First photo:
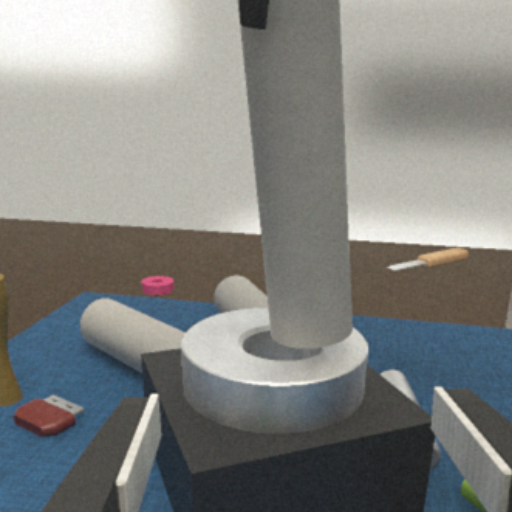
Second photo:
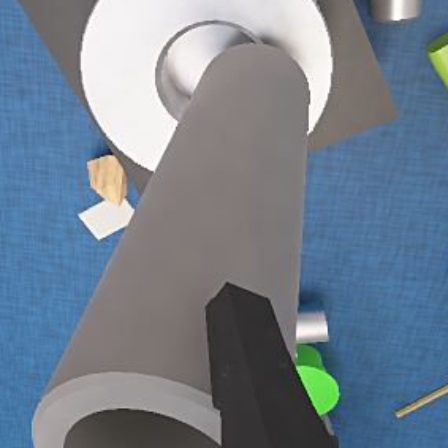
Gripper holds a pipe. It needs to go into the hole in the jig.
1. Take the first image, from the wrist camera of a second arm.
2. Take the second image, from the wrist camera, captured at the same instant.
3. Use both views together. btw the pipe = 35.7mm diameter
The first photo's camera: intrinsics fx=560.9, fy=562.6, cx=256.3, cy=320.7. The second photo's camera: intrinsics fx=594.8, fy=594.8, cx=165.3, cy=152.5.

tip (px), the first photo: (311, 330)
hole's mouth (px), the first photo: (282, 341)
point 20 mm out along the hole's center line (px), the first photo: (283, 299)
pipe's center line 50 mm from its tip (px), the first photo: (303, 217)
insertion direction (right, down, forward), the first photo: [-0.01, 0.93, 0.37]
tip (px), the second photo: (253, 96)
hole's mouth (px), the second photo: (214, 79)
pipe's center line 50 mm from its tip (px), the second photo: (232, 174)
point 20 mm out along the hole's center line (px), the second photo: (211, 102)
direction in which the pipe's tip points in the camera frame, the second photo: [0.23, -0.47, 0.85]
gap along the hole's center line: 7 mm
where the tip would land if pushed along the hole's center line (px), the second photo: (253, 88)
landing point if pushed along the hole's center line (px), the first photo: (310, 345)
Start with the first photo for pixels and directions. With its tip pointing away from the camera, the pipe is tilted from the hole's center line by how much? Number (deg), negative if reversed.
+1
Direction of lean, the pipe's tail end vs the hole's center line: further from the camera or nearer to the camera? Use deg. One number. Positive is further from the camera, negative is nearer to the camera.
-1
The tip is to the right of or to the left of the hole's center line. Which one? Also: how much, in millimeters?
right, 13 mm
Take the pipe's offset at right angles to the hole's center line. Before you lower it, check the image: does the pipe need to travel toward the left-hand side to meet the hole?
Yes
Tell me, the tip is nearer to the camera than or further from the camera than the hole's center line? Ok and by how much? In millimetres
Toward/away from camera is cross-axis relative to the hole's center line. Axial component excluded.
nearer, 3 mm
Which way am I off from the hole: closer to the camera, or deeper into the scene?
Closer to the camera.
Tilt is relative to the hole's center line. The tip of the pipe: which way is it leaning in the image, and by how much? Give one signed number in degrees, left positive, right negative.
-6°
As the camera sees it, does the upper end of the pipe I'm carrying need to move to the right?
Yes
